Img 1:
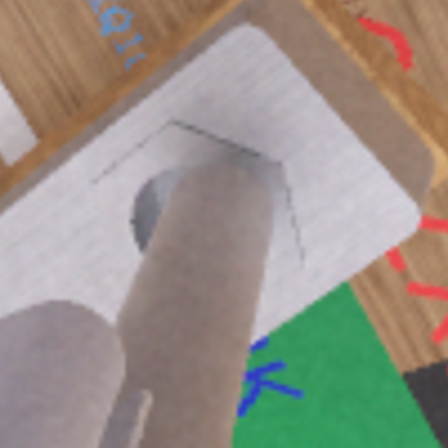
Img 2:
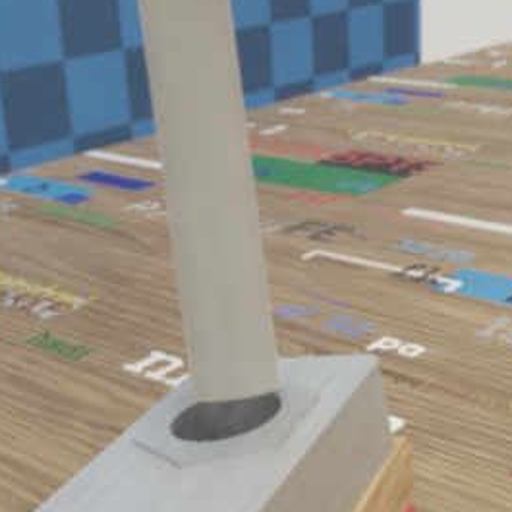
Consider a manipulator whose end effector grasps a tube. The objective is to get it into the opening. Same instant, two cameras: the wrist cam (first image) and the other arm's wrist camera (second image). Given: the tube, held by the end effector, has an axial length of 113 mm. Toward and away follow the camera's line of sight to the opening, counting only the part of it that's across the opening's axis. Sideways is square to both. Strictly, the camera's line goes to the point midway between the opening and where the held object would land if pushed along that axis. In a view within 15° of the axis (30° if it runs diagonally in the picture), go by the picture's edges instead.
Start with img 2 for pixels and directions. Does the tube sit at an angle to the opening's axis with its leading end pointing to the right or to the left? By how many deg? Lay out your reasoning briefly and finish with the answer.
Leading end at x=237, y=391
50 mm back along its center line: x=203, y=141
If it were straight, that would be at x=179, y=146
The difference has a component of 25.2 px to the right
At about 5.26 px/mm, that's 25.2 / 5.26 = 4.8 mm
Its rear end leans asin(4.8 / 50) = 6° that way, so its leading end points to the left
Answer: Left, 6°

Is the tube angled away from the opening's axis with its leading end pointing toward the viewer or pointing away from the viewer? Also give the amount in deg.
Toward, 13°

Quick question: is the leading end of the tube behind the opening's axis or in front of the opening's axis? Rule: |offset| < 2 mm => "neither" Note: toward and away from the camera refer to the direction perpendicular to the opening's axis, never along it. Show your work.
Img 2: leading end at x=237, y=391, opening at x=225, y=415
Img 1: leading end at x=219, y=216, opening at x=196, y=227
Let g be the gap along the axis, d the offset away from img 2's camera, and s the offset to the right in img 2
s ≈ 3.2 mm
In img 2 it looks 3.9 mm out along the axis: 0.92 g + 0.38 d = 3.9
In img 1 it looks -3.4 mm out along the axis: 0.51 g - 0.84 d - 0.16 s = -3.4
Solving: g = 2.3 mm, d = 4.8 mm
Answer: Behind
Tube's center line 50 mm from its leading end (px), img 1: x=186, y=323
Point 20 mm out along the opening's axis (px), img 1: x=163, y=286
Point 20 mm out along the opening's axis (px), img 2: x=202, y=319
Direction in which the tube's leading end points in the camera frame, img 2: [0.13, 0.99, 0.05]
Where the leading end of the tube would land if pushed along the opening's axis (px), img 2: x=239, y=402
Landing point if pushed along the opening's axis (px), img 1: x=222, y=210
